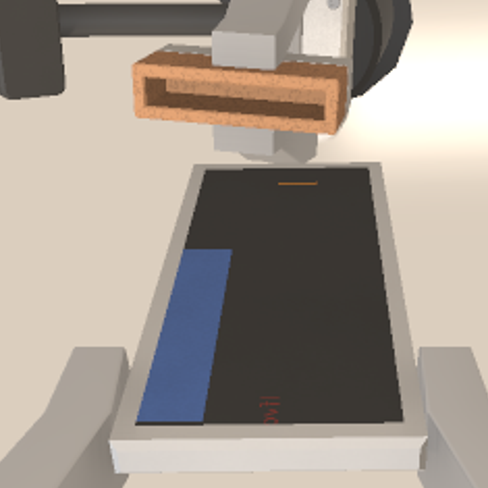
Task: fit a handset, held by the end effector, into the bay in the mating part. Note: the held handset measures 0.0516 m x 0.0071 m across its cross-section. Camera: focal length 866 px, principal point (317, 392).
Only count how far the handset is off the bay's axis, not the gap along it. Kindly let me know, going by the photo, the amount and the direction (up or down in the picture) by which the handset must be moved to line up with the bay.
Up, 16.8 mm

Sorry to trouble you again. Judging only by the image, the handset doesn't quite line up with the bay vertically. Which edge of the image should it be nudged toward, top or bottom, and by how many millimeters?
Top, 16.8 mm

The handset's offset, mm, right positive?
17.6 mm

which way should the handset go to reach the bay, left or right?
left

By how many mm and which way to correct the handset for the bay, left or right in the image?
17.6 mm left

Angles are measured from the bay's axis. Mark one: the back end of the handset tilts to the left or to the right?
right

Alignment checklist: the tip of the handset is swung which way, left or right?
left

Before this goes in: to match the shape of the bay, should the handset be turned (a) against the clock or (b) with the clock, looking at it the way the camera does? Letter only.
b

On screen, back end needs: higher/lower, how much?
Higher, 4.7°

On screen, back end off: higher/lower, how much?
Lower, 4.7°

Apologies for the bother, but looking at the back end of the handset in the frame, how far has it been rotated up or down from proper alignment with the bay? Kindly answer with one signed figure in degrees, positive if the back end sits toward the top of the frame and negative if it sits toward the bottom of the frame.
-4.7°
